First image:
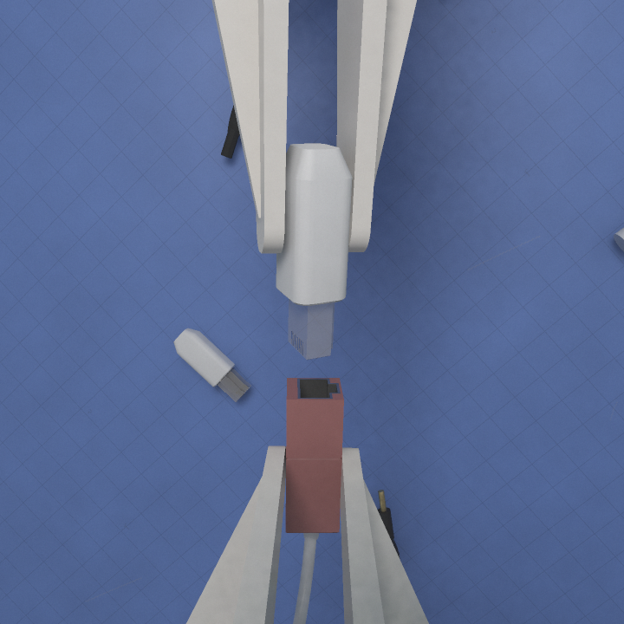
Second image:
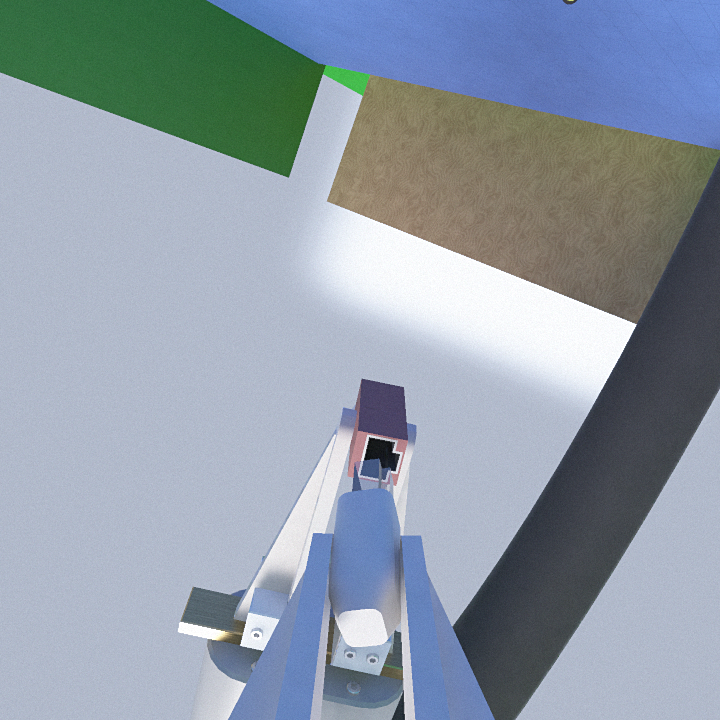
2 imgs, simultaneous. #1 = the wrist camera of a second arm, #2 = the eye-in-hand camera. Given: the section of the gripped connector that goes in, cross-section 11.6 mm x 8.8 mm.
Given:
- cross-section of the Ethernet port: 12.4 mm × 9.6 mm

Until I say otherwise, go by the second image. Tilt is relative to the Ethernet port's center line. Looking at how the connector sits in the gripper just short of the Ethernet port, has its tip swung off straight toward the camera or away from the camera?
Its tip has swung 7° toward the camera.
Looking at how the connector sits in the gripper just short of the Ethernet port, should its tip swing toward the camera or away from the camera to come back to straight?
Its tip should swing 7° away from the camera.
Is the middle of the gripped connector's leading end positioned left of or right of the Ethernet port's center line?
left
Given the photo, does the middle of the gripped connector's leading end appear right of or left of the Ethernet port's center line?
left
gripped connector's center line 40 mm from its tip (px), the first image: (313, 190)
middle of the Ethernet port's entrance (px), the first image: (314, 388)
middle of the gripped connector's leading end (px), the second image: (371, 477)
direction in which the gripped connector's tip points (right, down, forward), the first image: [-0.03, 0.92, 0.38]
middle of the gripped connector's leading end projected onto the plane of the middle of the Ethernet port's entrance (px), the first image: (308, 388)
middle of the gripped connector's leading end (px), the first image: (308, 348)
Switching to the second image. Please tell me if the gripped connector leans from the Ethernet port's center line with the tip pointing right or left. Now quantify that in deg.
right, 1 degree
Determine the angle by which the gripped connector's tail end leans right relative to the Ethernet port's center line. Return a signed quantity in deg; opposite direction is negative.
-1
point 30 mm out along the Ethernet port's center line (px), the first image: (316, 274)
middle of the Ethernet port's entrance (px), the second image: (377, 458)
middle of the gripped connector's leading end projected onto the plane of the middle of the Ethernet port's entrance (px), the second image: (371, 457)
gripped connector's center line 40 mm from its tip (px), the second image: (365, 591)
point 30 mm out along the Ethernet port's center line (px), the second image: (376, 520)
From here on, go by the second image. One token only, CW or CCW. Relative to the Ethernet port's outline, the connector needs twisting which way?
CW
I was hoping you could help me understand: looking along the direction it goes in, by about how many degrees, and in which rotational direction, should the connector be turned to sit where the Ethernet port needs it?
23° clockwise
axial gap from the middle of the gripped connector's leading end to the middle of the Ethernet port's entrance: 10.7 mm
